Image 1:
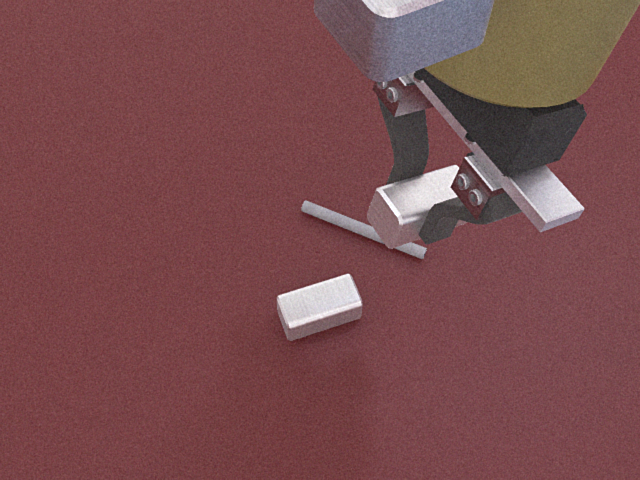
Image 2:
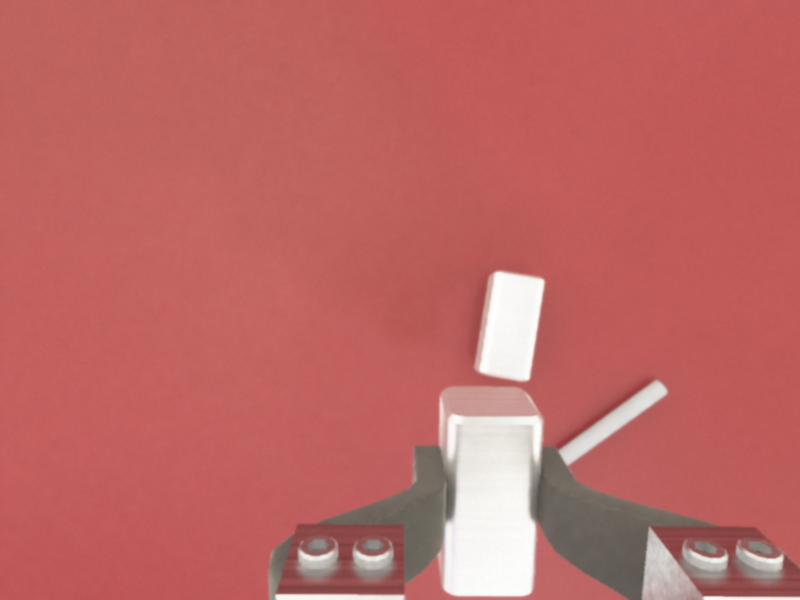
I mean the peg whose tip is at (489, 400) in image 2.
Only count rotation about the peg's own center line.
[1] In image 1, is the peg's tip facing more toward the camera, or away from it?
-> toward
